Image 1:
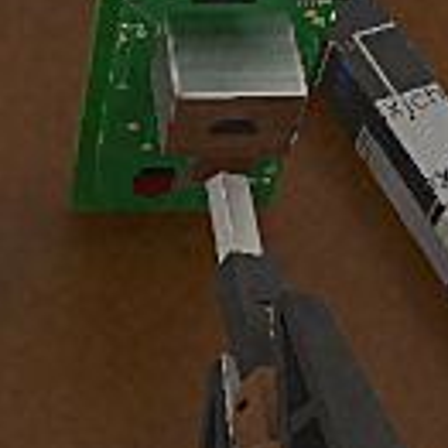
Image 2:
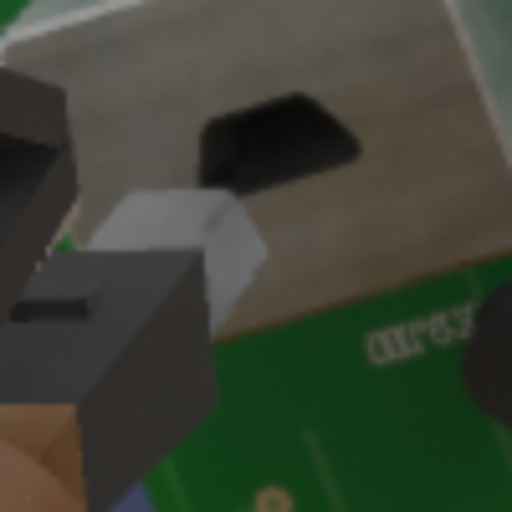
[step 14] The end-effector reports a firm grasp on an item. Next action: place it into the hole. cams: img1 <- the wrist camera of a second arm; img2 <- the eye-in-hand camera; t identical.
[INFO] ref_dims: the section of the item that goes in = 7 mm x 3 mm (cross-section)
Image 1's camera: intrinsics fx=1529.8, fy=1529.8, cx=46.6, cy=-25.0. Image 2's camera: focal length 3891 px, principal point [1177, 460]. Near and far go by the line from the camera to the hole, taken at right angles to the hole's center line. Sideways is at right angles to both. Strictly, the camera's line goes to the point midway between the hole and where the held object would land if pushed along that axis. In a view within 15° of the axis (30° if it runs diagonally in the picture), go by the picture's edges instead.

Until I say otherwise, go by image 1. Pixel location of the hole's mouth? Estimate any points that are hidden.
[234, 127]
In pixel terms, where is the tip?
[230, 180]
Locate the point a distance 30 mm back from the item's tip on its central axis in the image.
[264, 362]
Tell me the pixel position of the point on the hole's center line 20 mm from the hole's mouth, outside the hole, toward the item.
[254, 241]
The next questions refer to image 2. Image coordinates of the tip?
[184, 223]
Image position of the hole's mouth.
[269, 144]
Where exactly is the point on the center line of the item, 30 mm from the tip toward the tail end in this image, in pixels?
[8, 457]
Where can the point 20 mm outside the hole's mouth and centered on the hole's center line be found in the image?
[183, 291]
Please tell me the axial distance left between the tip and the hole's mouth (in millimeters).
9.6 mm
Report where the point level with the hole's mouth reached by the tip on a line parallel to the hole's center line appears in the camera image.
[225, 156]
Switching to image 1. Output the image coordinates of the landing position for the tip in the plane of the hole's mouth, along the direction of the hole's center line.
[221, 127]
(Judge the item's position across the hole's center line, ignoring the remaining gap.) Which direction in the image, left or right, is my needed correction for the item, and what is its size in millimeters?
Right, 2.0 mm
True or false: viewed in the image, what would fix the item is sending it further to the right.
True
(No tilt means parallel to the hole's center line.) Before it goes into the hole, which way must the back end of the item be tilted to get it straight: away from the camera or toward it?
The back end must be tilted 2° away from the camera.
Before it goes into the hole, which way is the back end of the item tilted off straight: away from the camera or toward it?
The back end is tilted 2° toward the camera.
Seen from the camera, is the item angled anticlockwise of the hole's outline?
No
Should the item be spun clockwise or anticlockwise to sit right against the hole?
anticlockwise
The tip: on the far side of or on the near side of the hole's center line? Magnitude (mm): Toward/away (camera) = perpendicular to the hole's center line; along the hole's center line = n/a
Near side, 0.6 mm
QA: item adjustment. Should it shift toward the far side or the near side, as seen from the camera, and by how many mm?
Far side, 0.6 mm
